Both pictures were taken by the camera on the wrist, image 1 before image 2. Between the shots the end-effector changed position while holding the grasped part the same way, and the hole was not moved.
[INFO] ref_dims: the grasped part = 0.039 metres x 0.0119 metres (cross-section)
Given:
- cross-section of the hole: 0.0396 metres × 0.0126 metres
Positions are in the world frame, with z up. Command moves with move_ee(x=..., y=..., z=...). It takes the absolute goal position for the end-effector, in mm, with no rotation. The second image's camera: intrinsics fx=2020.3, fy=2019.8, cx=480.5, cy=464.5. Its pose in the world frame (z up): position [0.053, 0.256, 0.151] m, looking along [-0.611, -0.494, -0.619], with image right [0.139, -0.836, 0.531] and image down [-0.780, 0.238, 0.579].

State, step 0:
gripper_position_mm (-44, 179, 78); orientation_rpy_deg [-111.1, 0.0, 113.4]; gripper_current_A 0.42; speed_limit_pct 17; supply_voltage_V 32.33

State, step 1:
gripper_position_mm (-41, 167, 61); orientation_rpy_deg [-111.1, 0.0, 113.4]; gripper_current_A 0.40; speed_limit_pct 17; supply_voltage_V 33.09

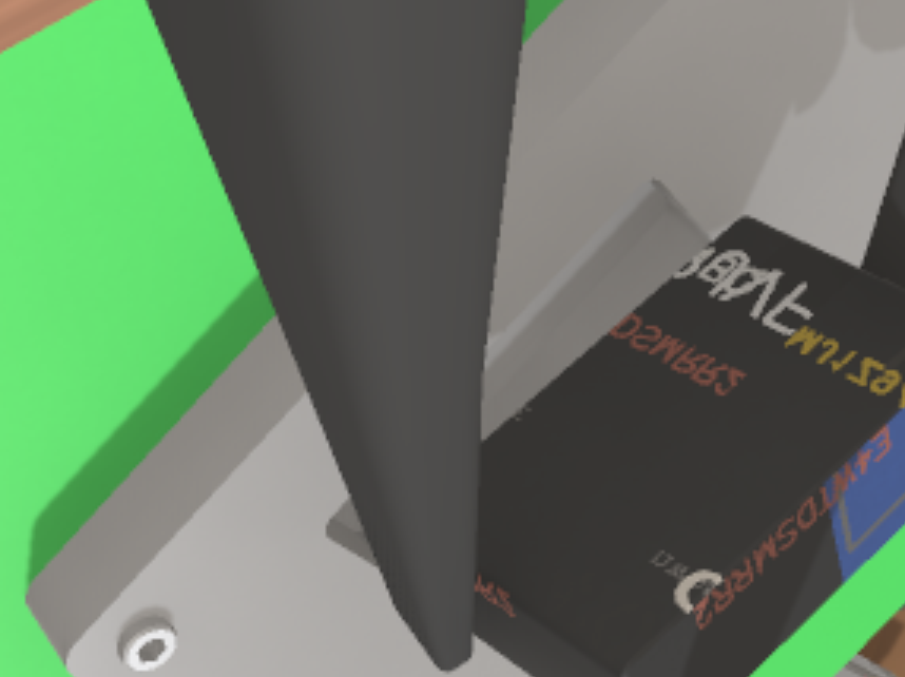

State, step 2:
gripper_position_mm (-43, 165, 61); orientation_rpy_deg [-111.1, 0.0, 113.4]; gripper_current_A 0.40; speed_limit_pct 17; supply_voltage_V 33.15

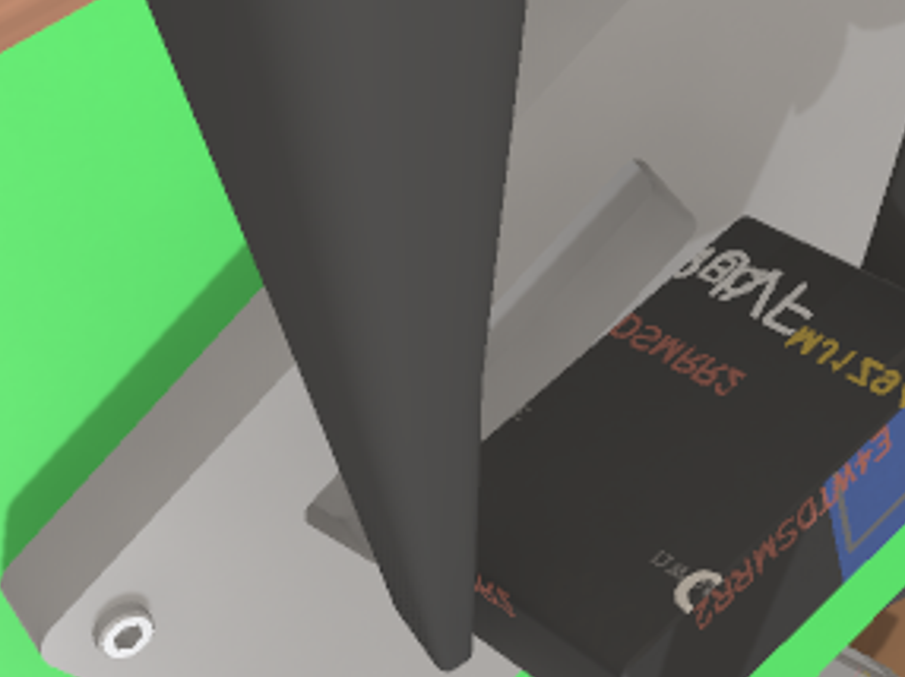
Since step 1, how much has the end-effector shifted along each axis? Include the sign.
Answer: (-2, -2, 0)

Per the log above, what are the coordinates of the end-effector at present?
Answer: (-43, 165, 61)
